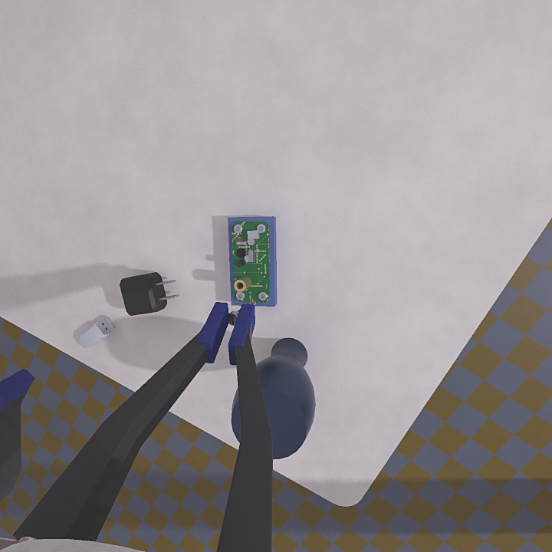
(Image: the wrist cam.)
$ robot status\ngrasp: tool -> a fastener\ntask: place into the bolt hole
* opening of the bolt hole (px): (239, 285)
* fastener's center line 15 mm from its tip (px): (241, 311)
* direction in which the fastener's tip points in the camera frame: [0.35, -0.28, 0.89]
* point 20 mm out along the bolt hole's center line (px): (231, 291)
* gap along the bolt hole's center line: 33 mm
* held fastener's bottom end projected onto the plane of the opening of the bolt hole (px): (263, 292)
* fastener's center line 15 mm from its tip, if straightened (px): (246, 308)
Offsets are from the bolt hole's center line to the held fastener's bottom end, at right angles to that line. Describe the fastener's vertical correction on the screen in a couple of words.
Move it up
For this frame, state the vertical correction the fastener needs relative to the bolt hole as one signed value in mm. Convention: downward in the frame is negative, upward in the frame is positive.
+4 mm
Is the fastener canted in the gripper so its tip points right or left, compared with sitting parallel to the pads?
right
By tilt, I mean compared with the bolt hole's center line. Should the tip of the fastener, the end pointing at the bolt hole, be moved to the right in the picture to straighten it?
No
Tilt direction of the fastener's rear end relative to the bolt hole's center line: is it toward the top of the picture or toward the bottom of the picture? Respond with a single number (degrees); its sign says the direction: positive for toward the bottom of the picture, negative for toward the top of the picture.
7.5
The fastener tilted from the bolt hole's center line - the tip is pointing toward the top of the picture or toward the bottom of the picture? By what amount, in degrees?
7.5° up
